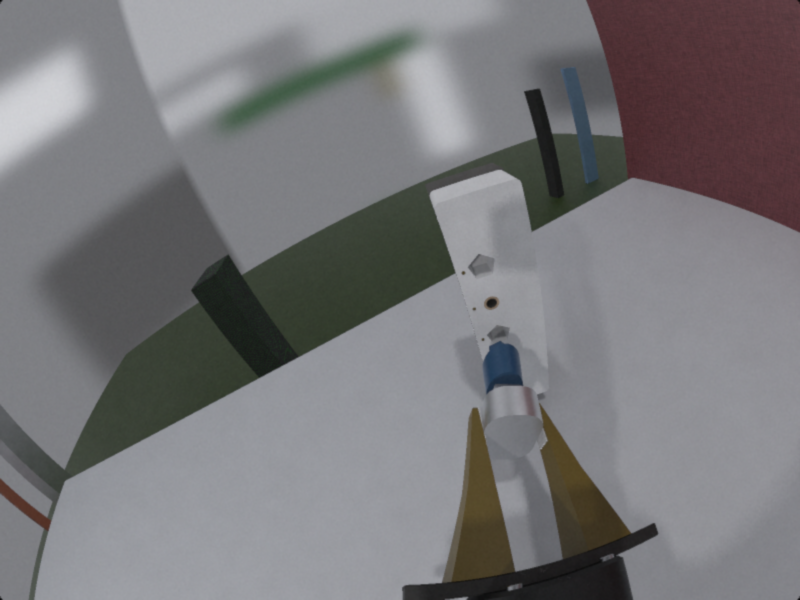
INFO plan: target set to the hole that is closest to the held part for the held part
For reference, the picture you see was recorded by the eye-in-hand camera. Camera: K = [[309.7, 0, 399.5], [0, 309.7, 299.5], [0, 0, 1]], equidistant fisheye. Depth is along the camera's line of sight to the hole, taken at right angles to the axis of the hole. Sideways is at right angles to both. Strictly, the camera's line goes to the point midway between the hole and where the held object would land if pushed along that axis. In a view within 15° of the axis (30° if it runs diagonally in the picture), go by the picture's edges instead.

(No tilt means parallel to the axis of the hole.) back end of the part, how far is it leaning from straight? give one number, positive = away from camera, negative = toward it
-5.4°

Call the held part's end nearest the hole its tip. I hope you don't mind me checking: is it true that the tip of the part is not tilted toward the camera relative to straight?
Yes

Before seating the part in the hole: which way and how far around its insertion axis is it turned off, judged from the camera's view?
clockwise 18.7°

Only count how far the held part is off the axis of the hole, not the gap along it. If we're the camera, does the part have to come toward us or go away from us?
toward us

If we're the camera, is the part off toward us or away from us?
away from us

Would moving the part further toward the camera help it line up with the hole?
Yes

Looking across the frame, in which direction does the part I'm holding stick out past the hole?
To the left.

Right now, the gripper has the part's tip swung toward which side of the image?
Right

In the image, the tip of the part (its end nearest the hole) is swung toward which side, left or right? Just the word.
right

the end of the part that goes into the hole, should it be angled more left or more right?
left
